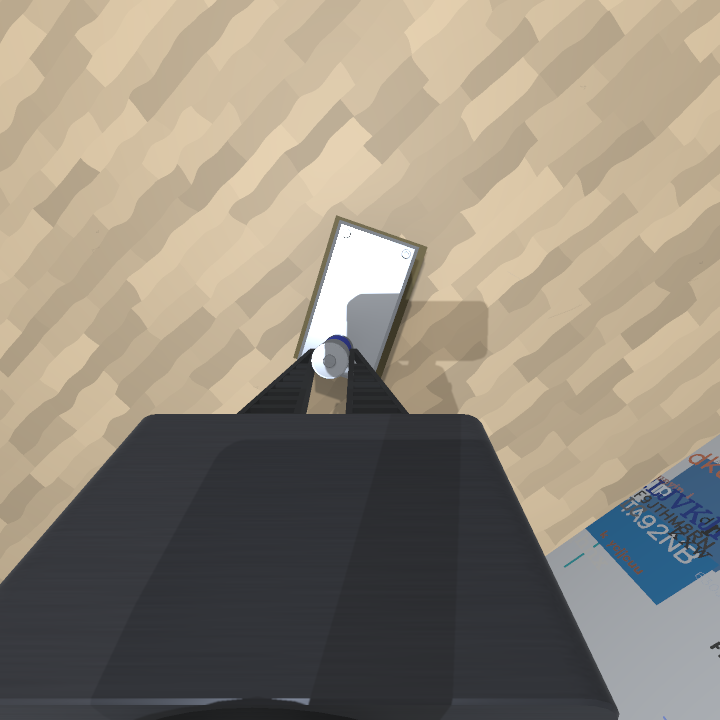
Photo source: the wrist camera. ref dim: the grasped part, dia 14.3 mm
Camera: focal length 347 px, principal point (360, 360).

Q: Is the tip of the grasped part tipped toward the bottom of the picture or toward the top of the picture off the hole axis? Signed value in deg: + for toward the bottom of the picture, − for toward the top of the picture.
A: +4

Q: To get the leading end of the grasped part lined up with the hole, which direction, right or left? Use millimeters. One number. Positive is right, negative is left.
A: 0.0

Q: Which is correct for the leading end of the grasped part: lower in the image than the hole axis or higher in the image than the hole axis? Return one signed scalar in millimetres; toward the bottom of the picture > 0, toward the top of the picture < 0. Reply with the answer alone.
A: -0.8

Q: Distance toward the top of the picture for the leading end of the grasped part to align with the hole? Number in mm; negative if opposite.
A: -0.8

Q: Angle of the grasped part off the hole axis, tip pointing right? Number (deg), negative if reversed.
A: -1

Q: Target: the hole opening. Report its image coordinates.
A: (338, 349)

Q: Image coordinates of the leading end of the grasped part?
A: (337, 348)

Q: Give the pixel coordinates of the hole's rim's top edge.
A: (338, 334)

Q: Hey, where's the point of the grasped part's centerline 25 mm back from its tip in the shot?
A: (334, 353)

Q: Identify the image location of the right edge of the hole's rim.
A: (353, 349)

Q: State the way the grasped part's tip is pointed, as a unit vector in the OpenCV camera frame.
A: [0.00, -0.12, 0.99]

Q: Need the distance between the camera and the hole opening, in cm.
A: 18.6 cm

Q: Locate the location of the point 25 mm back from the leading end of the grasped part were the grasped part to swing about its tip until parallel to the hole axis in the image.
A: (333, 357)

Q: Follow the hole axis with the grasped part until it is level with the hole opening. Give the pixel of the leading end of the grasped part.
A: (338, 348)
